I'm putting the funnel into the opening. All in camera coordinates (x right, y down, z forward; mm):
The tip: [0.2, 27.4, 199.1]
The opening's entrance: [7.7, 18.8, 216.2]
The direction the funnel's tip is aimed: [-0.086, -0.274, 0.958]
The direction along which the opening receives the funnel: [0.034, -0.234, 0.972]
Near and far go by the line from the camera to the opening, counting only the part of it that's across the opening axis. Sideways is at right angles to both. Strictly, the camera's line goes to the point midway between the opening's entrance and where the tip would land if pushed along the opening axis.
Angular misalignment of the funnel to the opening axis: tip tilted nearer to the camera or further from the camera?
Nearer
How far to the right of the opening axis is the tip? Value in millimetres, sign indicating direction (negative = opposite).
-6.7
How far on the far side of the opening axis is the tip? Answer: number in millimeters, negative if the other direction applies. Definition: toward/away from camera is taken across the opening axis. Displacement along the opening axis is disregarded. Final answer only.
4.7
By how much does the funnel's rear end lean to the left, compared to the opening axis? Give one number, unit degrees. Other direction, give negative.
-7
